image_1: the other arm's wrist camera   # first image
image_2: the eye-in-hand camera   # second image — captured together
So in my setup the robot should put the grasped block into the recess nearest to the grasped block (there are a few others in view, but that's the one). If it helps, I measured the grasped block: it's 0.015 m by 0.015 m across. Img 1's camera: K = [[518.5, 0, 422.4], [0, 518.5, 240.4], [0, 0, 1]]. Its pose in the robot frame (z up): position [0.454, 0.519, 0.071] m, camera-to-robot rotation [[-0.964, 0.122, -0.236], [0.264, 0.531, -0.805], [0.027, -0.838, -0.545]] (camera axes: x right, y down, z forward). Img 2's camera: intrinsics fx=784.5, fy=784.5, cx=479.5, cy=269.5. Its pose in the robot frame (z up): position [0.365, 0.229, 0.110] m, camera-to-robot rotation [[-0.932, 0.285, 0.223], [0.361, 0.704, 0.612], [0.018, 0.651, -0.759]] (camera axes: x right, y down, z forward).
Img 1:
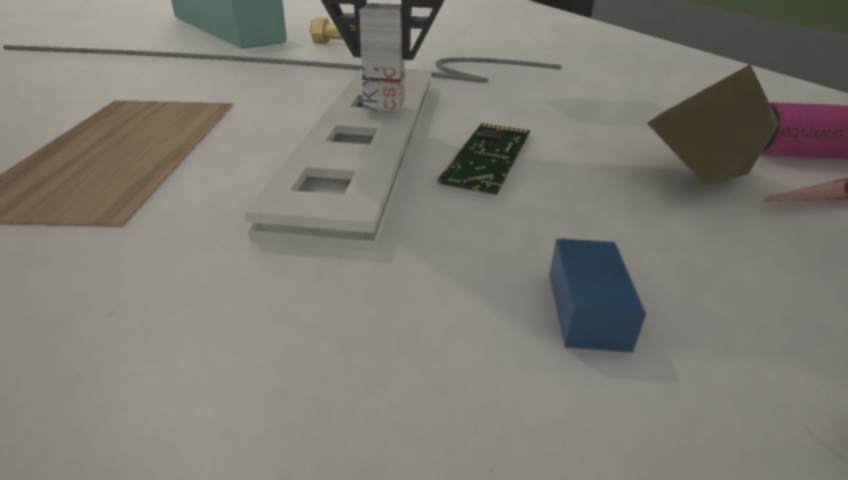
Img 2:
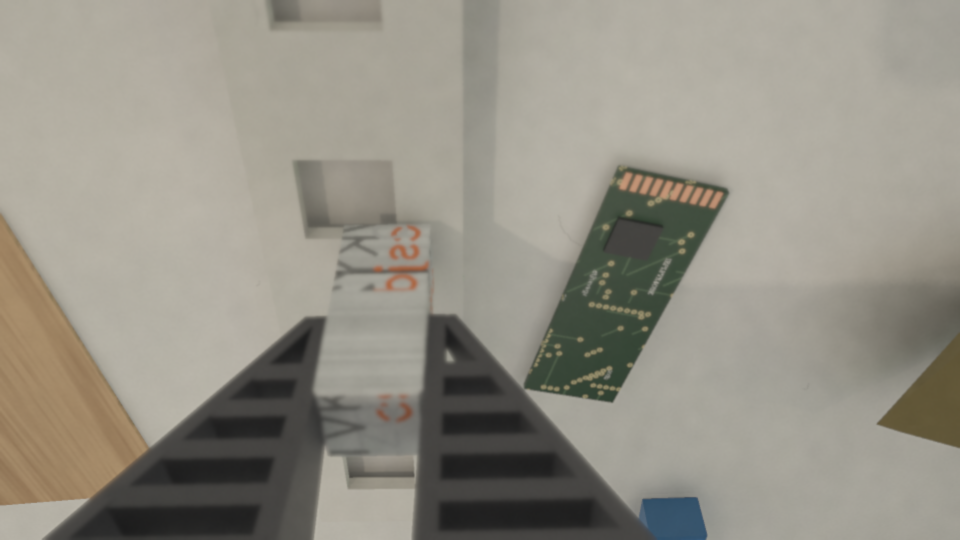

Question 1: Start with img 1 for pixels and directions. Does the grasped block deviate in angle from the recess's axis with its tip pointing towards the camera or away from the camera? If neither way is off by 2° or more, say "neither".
neither

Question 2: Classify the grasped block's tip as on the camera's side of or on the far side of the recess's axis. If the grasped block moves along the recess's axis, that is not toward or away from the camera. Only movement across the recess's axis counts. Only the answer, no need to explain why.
Camera's side

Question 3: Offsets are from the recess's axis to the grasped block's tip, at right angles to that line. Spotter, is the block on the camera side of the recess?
Yes

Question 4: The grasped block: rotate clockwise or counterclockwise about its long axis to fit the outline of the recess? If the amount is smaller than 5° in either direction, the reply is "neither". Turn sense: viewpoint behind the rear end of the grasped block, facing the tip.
neither
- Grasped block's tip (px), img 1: [384, 105]
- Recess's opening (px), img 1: [372, 101]
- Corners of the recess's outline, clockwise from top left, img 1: [358, 94], [394, 97], [388, 109], [349, 106]
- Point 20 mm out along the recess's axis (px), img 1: [371, 54]
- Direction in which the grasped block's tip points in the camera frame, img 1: [-0.03, 0.84, 0.54]
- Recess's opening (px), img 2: [347, 201]
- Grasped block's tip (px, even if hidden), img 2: [390, 255]
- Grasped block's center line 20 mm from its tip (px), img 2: [382, 334]
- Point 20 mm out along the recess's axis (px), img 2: [332, 276]
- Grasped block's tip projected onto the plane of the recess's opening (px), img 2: [391, 248]
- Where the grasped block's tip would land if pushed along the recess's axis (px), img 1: [384, 110]
